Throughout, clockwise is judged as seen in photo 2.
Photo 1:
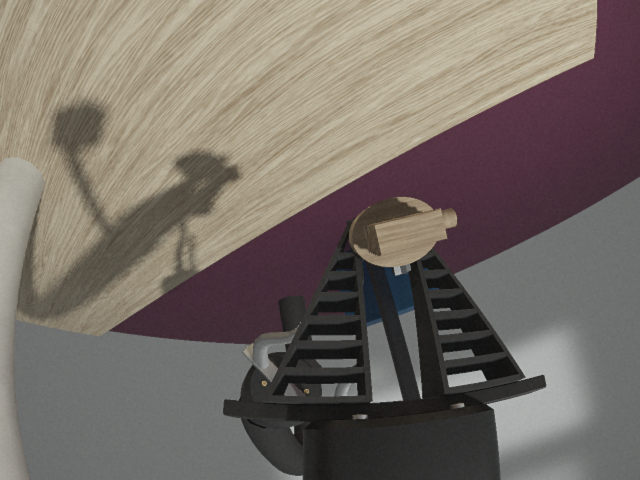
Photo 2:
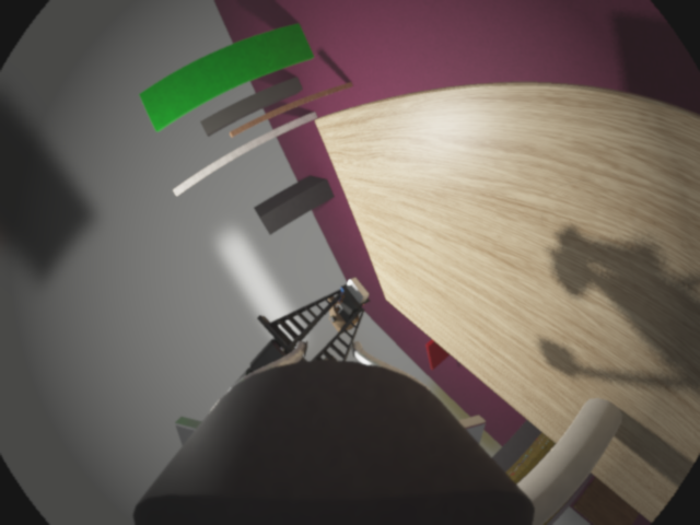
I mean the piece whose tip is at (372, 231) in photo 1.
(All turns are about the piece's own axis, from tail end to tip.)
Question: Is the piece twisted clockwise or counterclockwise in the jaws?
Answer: Clockwise
